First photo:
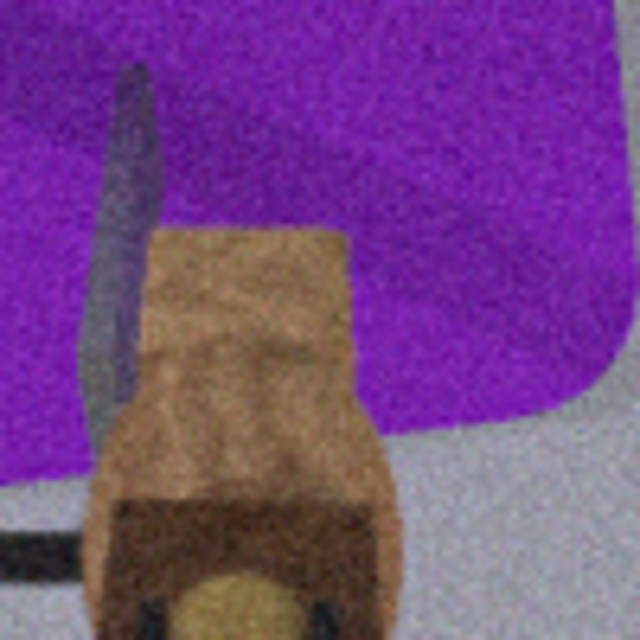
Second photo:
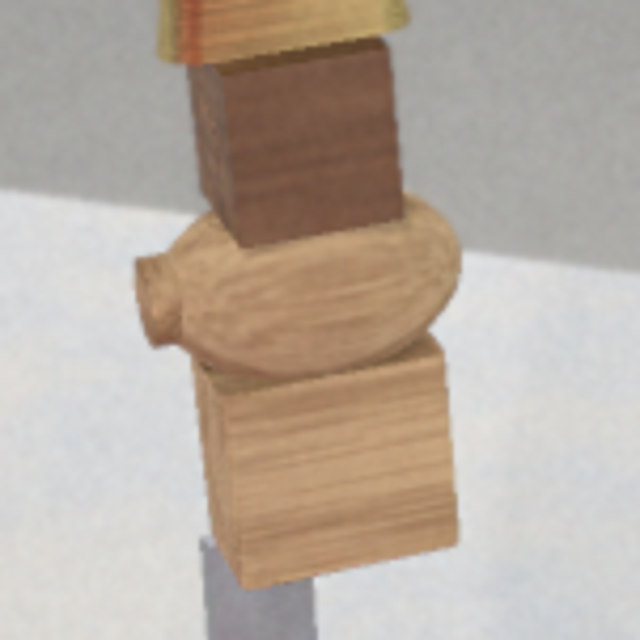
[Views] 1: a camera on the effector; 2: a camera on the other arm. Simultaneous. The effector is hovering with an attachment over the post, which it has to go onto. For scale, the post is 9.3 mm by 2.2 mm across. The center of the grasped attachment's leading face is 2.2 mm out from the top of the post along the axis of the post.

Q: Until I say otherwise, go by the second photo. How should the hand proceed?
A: Swing the attachment's tail end 2° to the right, pivoting on its leading end. Turn it 9° anticlockwise, as seen from its tail end. Shift the attachment 6.6 mm to the left and 7.1 mm further from the camera. Then slide it straight on.

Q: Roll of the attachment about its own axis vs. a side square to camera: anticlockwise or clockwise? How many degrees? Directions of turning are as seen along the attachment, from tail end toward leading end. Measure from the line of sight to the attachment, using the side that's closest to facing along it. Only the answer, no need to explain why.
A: 13° anticlockwise
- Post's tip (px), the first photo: [106, 428]
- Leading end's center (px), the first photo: [246, 372]
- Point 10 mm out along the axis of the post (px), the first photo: [98, 497]
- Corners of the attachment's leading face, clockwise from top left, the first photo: [149, 223], [348, 227], [339, 513], [149, 510]
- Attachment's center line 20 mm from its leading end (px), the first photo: [243, 526]
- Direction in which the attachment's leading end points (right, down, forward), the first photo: [0.01, -0.46, 0.89]
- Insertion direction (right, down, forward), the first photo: [0.00, -0.42, 0.91]
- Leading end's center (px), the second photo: [335, 540]
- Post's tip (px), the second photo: [255, 528]
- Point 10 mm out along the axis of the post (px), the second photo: [248, 422]
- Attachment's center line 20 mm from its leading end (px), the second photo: [313, 320]
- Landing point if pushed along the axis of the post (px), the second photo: [336, 563]
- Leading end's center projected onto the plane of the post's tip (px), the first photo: [246, 358]
